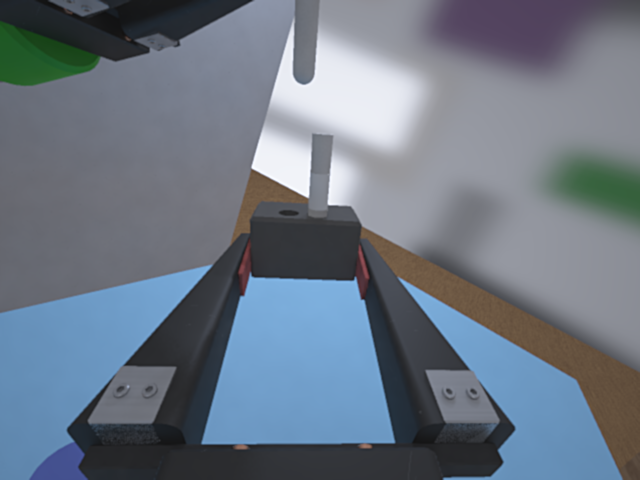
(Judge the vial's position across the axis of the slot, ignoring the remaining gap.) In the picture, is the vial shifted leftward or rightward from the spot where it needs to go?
It's shifted rightward.
